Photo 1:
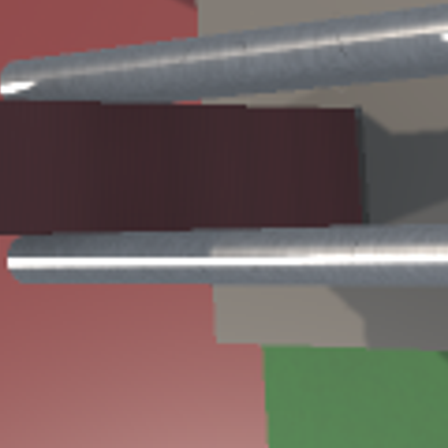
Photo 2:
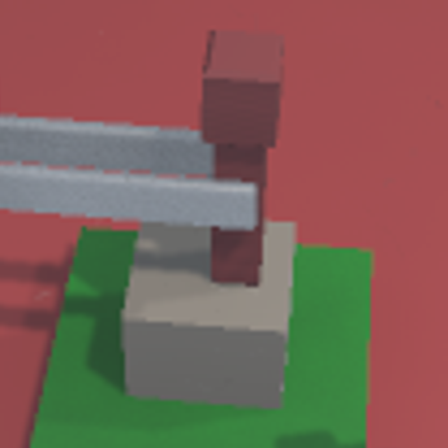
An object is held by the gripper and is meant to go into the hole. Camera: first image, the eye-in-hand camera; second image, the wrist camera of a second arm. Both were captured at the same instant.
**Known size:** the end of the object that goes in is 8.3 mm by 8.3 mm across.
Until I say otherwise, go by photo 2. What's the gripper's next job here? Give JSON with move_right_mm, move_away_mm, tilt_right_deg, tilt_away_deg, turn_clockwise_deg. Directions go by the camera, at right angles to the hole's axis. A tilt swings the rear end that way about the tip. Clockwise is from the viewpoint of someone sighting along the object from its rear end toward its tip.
{"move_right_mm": -0.1, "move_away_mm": 0.0, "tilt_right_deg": 0, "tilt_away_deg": 0, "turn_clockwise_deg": 0}

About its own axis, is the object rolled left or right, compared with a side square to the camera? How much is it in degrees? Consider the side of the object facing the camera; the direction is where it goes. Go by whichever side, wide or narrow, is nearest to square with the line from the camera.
Can't tell exactly from this view: somewhere between 22 degrees left and 7 degrees right. I'd look again from closer, or from another side.
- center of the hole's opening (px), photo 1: (314, 172)
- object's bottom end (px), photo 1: (311, 172)
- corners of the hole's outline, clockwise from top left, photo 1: (261, 115), (361, 106), (369, 232), (268, 235)
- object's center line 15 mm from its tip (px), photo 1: (146, 170)
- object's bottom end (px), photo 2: (237, 266)
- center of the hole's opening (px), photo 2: (236, 267)
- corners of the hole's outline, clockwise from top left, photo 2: (215, 247), (263, 251), (259, 287), (210, 283)
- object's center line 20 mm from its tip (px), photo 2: (239, 181)
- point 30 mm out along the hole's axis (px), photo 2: (240, 136)
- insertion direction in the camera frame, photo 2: [-0.04, 0.75, 0.66]
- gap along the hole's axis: 0.2 mm
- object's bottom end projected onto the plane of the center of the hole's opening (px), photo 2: (237, 267)
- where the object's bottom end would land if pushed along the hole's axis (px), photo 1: (313, 172)
